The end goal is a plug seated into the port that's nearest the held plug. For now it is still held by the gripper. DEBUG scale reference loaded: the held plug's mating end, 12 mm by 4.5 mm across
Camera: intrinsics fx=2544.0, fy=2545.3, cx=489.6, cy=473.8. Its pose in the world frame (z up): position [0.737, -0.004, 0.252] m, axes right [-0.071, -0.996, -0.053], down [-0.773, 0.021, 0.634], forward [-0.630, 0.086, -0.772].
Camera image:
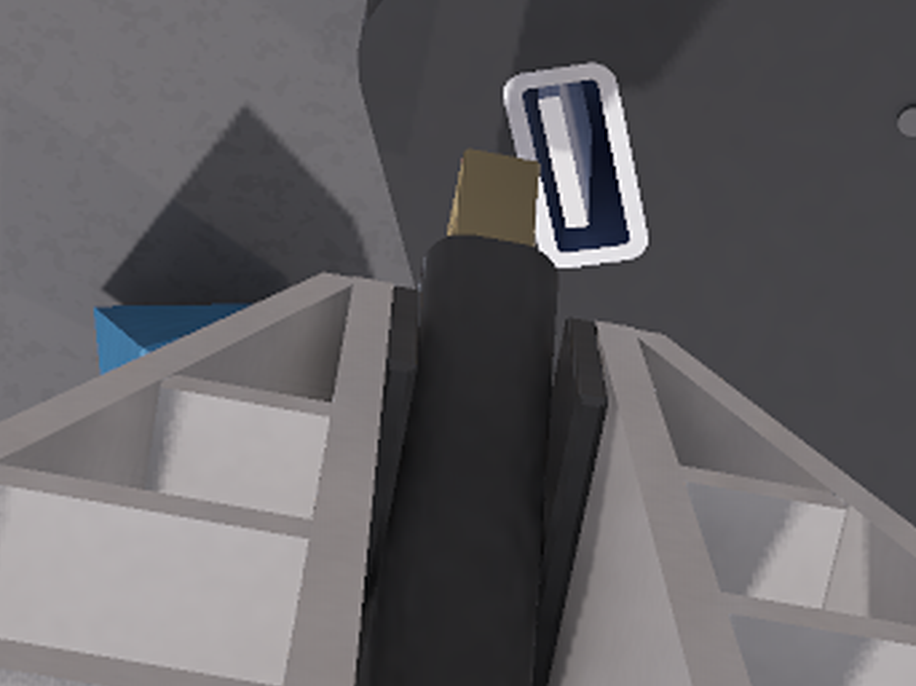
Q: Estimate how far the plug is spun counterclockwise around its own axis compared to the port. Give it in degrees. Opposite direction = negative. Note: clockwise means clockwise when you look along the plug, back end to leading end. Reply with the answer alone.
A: -22
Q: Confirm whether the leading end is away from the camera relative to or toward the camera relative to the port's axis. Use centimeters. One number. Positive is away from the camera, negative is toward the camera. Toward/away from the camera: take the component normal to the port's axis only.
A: -0.05
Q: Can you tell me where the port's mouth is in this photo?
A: [577, 168]
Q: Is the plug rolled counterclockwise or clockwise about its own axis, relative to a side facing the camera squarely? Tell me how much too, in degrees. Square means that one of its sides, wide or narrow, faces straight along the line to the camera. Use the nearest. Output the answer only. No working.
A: clockwise, 5 deg
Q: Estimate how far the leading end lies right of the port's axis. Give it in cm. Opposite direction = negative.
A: -0.53
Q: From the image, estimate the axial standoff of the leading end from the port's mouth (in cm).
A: 0.91 cm
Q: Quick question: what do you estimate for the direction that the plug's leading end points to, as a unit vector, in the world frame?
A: [-0.02, 0.00, -1.00]
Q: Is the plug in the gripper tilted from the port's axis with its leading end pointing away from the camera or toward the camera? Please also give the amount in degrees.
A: away, 1 deg
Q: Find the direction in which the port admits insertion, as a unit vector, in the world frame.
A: [0.00, 0.00, -1.00]
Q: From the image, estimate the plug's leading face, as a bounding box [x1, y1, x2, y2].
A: [431, 145, 541, 325]
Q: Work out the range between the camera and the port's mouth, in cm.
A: 15.9 cm
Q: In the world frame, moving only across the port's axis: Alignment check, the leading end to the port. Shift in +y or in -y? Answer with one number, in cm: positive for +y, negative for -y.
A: -0.52
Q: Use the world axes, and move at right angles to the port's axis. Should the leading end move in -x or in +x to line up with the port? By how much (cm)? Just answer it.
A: -x, 0.11 cm
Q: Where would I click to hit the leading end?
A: [484, 238]
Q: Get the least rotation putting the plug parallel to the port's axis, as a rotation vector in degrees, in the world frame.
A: [0, -1, 0]
